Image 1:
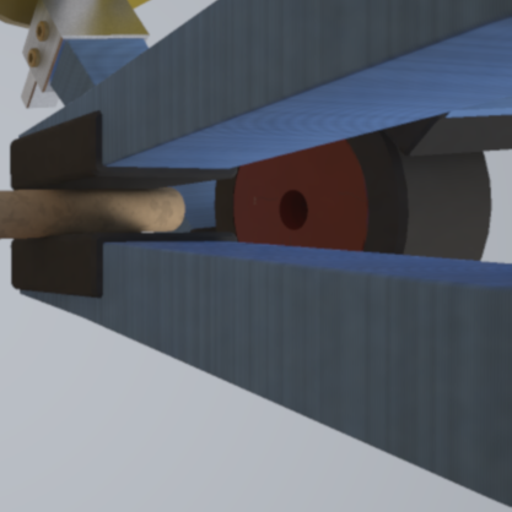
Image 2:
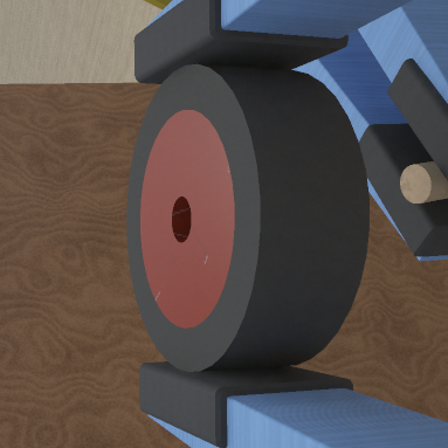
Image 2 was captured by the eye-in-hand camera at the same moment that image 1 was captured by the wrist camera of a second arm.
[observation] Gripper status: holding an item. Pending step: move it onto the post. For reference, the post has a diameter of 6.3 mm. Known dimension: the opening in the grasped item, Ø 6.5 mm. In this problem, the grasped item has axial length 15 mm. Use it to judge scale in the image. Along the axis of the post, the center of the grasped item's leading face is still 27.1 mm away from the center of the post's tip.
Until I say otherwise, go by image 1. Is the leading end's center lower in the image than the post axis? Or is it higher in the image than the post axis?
lower
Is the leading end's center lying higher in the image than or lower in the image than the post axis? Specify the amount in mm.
lower, 0.7 mm
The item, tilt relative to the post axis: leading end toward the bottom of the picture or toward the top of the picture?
down
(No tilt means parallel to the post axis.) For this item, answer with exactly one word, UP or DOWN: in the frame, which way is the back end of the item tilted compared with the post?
UP
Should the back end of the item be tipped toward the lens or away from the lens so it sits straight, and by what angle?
Away from the lens, 10°
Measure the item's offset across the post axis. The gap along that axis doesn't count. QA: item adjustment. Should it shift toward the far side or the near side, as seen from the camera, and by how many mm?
Near side, 1.4 mm
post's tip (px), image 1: x=168, y=209
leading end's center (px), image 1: x=293, y=209
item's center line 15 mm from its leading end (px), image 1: x=369, y=203
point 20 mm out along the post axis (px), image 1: x=268, y=206
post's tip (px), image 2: x=415, y=184
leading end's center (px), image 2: x=278, y=219
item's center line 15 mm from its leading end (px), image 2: x=184, y=219
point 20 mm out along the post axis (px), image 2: x=314, y=202
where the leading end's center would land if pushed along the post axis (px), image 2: x=418, y=193
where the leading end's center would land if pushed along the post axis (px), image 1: x=162, y=214
